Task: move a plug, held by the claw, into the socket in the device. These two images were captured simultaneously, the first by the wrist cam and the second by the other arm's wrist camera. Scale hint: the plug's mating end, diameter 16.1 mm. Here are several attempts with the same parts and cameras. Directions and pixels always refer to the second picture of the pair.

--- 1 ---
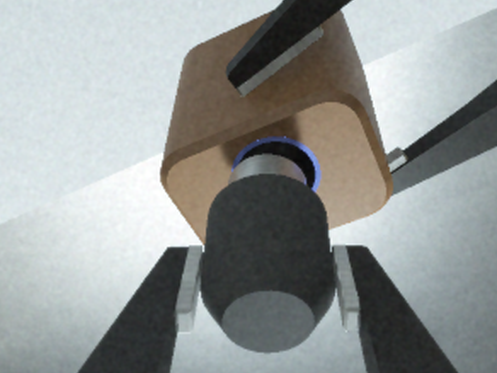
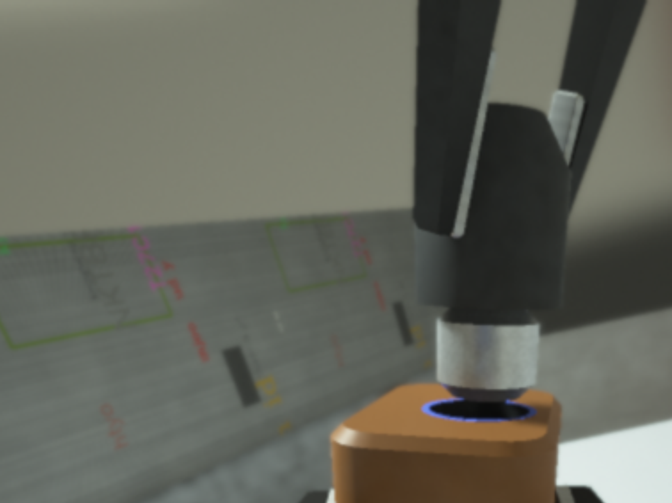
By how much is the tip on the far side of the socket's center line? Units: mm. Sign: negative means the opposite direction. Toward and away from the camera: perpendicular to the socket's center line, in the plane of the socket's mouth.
2
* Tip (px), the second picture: (486, 395)
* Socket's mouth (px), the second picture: (479, 409)
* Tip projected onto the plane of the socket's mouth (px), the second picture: (485, 407)

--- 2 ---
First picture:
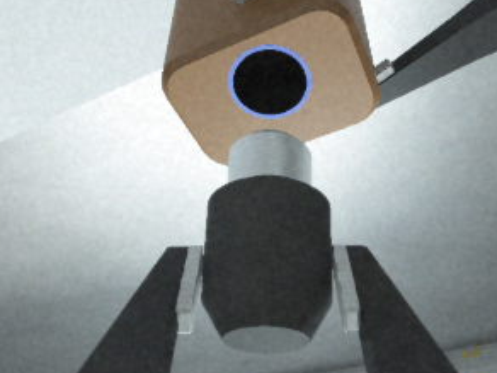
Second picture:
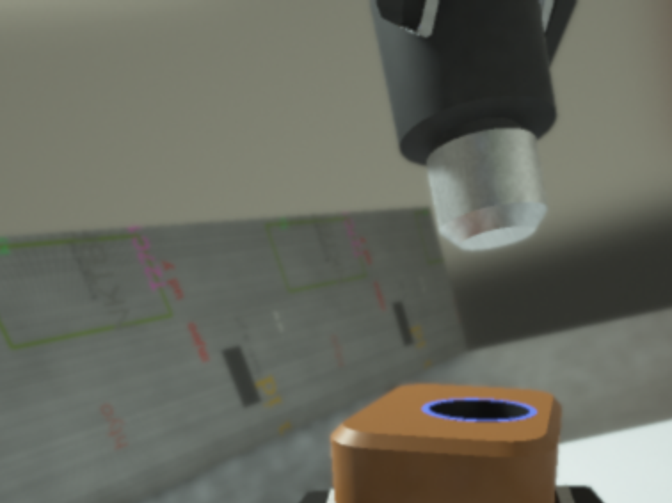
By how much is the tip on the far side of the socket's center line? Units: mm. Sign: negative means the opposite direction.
-1
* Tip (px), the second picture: (496, 238)
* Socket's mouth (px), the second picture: (479, 409)
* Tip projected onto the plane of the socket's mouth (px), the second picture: (491, 411)

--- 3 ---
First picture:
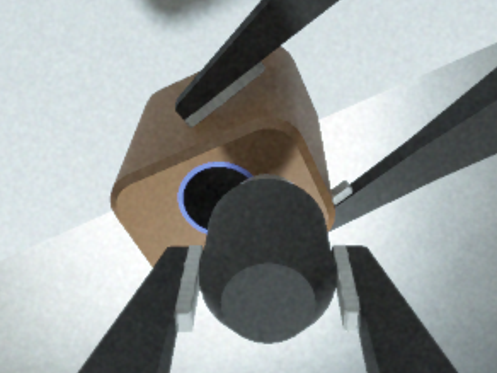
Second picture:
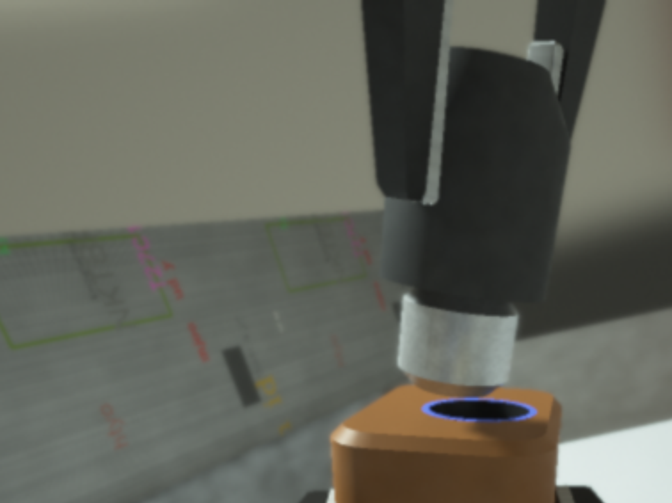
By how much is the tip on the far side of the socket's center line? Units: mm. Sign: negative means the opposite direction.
-9
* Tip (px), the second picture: (451, 387)
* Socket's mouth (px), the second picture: (479, 409)
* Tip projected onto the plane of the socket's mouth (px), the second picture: (451, 421)

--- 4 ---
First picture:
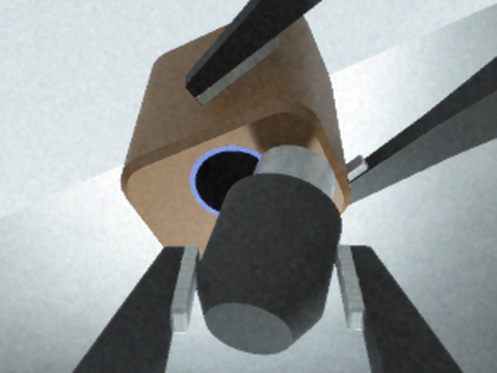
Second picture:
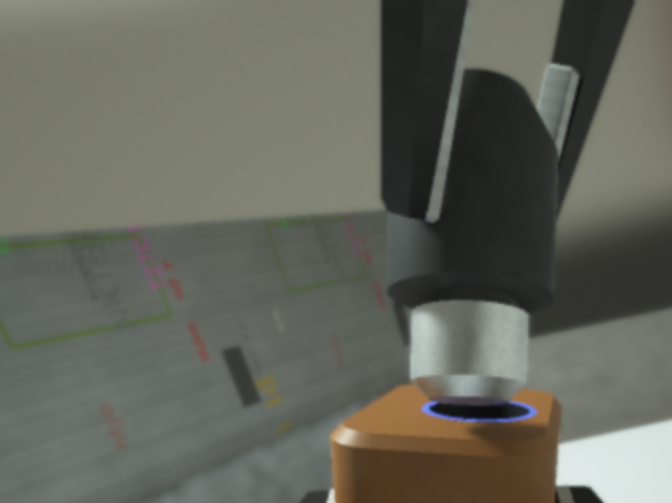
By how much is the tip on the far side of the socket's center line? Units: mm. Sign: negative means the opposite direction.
-15
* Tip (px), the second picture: (468, 400)
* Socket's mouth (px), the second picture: (479, 409)
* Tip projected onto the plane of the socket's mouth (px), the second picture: (467, 429)

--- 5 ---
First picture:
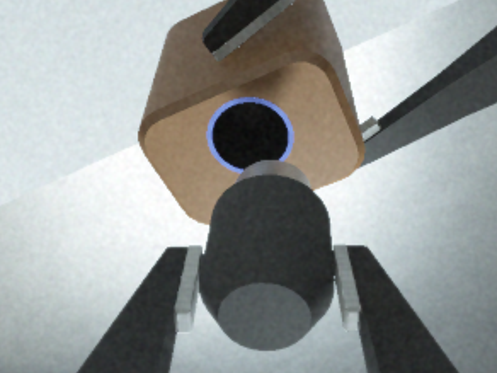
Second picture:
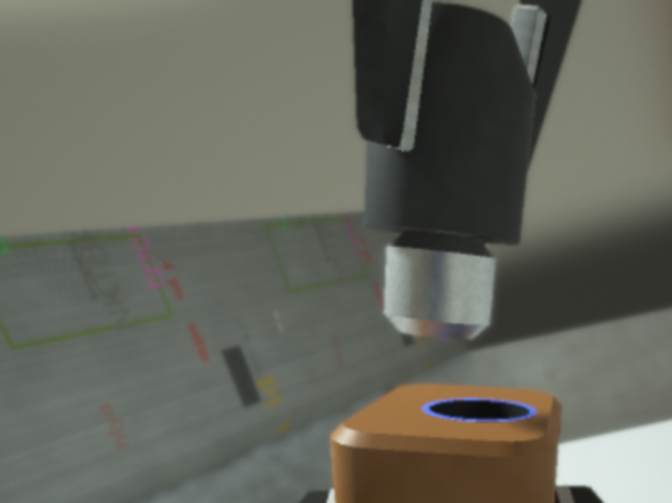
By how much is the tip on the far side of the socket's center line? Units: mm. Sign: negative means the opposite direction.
-1
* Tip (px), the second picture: (436, 334)
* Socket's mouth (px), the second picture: (479, 409)
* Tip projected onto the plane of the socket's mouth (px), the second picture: (436, 409)
